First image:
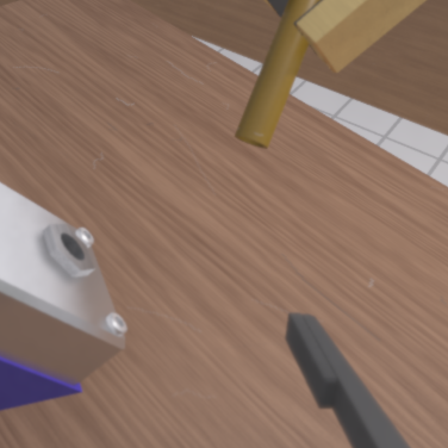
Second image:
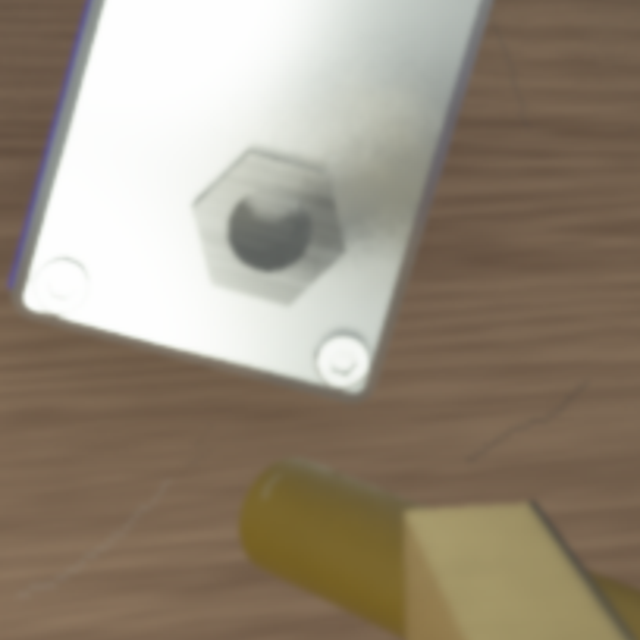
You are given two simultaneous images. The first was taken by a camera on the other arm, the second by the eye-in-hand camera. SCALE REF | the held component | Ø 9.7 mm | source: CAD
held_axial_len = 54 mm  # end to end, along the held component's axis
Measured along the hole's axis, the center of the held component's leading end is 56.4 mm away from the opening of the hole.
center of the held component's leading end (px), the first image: (250, 142)
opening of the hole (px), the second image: (269, 230)
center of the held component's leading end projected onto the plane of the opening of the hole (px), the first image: (104, 262)
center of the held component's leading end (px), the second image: (286, 515)
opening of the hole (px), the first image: (72, 246)
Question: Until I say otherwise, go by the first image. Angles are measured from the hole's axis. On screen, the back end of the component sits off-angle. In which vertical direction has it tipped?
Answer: Up
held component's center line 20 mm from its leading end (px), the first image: (277, 75)
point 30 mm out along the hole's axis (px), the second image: (293, 280)
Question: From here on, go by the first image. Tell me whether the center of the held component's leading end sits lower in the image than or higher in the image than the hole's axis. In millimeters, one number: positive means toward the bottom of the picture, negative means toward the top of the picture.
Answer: +9.5
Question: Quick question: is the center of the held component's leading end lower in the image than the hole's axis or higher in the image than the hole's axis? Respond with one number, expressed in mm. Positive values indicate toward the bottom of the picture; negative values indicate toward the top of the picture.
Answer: +9.5
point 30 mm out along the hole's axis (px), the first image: (150, 181)
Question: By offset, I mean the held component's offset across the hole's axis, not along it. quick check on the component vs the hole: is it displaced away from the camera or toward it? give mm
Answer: away from the camera, 11.5 mm
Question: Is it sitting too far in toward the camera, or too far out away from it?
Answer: Too far out away from it
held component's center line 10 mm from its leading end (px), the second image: (363, 549)
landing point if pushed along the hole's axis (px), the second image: (243, 354)
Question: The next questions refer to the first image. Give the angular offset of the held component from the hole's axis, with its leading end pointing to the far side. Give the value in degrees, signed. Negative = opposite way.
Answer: -16
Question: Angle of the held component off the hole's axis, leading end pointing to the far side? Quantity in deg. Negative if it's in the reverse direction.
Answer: -16
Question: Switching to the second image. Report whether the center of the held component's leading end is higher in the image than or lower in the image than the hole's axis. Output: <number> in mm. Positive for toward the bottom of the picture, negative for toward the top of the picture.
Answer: +14.5
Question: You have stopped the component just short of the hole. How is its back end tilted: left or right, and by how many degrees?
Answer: Right, 32°
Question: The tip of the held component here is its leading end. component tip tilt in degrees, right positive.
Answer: -32
